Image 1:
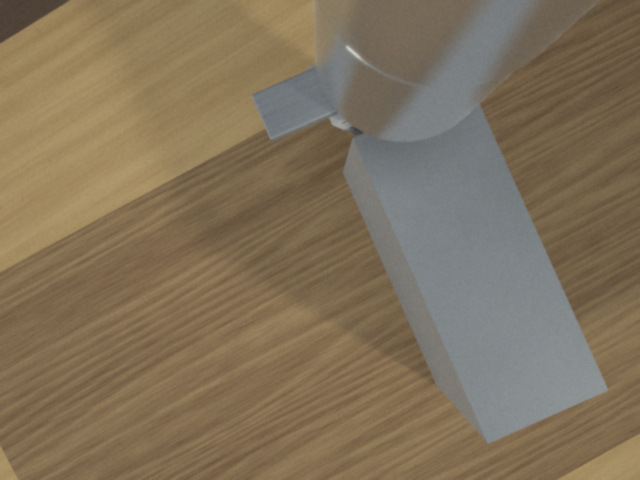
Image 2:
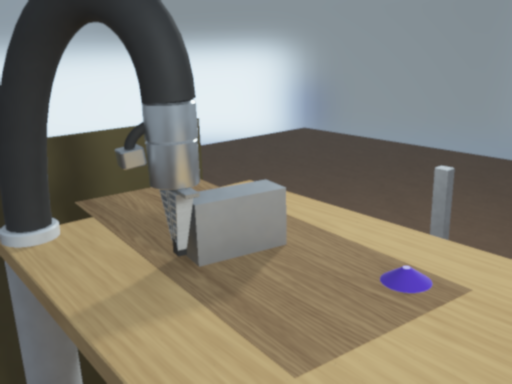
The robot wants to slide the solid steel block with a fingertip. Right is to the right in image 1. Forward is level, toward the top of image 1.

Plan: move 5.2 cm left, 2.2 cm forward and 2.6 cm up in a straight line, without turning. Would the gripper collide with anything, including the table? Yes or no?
No
